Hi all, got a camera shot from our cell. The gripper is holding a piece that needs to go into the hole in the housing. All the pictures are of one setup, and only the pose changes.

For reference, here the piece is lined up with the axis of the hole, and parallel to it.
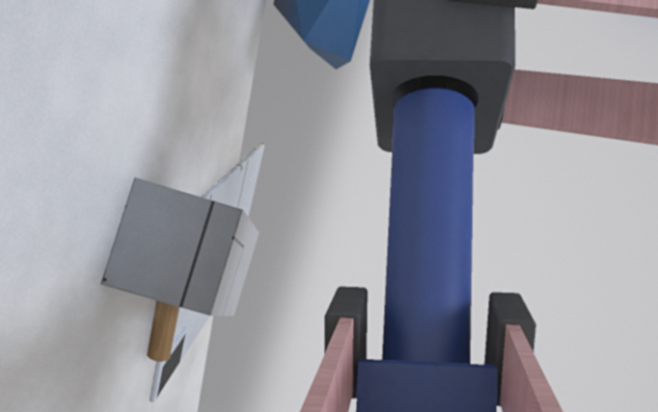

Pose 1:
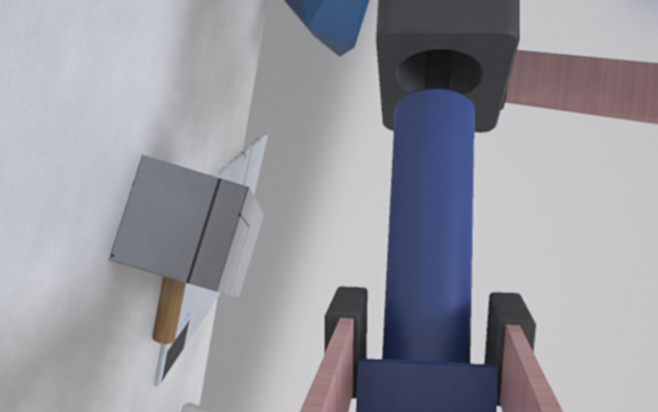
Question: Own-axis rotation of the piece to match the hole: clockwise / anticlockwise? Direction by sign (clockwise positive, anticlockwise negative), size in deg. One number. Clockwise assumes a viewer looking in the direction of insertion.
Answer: 0
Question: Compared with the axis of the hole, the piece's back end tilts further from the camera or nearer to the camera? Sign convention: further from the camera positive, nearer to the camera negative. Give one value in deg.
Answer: 0
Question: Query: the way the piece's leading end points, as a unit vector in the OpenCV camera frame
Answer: [0.06, -0.97, 0.25]

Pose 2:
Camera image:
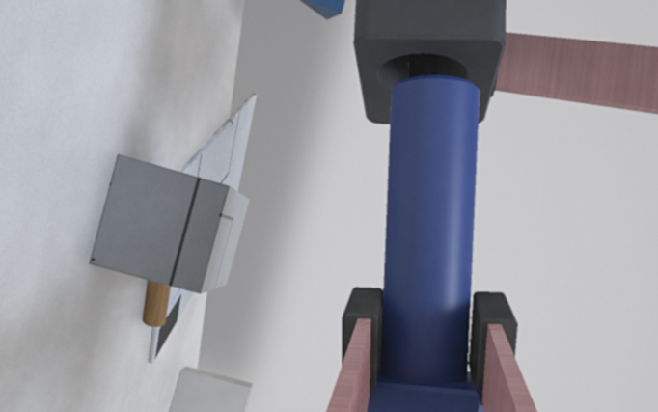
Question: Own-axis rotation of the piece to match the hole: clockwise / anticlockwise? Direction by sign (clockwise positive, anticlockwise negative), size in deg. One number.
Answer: 11
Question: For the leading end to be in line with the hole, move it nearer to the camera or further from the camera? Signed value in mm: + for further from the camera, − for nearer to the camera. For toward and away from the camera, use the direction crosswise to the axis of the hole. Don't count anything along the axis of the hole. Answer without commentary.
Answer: 10.3
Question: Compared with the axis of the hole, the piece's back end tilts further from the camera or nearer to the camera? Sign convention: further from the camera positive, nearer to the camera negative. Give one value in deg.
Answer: 9
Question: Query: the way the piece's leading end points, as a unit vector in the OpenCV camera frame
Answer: [0.04, -1.00, -0.02]
